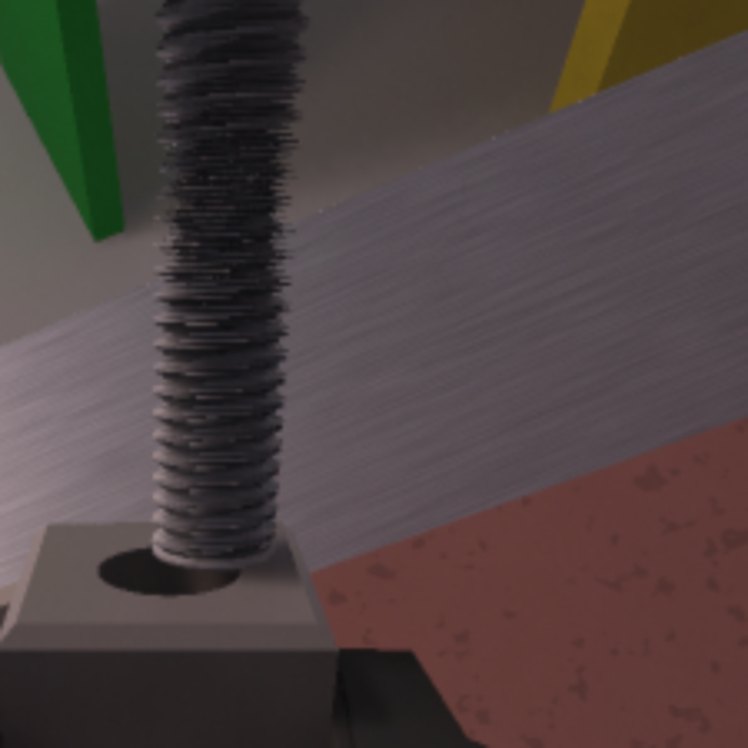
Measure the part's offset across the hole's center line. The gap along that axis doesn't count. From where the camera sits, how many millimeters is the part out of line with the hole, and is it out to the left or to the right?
4.1 mm, to the right
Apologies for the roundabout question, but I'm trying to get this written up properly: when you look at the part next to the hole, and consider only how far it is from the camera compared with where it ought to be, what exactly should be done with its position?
Move it closer to the camera
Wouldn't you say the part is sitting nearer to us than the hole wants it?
No
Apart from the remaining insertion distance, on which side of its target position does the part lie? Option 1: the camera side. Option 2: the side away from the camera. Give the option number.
2
